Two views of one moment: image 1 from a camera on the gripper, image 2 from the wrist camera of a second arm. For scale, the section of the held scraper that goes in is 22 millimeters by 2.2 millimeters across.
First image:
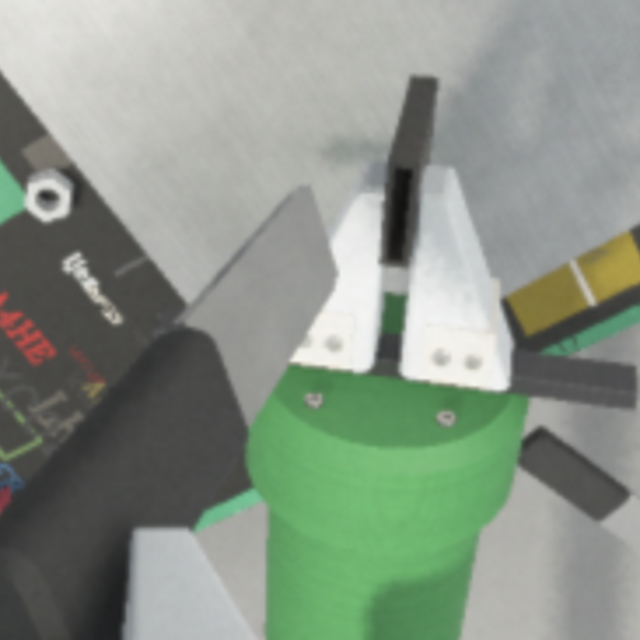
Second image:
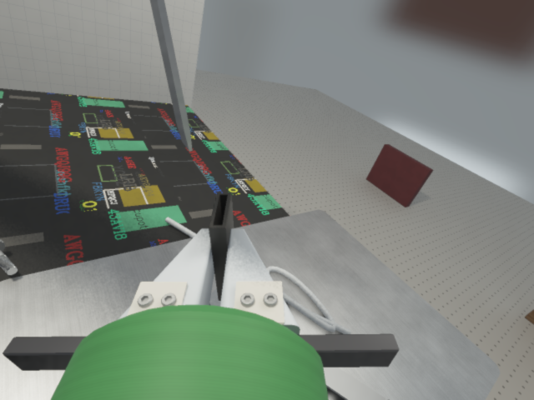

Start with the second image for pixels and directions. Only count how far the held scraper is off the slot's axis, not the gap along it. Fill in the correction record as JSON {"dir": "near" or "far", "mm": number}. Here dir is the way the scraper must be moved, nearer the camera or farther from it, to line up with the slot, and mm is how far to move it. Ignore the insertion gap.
{"dir": "near", "mm": 12.2}
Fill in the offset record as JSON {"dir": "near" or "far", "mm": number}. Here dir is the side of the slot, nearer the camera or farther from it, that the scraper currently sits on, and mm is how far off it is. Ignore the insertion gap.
{"dir": "far", "mm": 12.2}
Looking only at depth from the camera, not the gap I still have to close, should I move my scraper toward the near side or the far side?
Toward the near side.
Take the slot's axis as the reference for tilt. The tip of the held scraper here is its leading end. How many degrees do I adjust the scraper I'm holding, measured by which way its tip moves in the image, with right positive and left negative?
-3°
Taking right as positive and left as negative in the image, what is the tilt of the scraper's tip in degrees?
3°
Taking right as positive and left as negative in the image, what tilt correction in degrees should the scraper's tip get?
-3°
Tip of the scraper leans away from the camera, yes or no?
No
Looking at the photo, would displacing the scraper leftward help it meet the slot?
No
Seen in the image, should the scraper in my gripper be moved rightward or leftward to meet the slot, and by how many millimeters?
Rightward, 11.2 mm
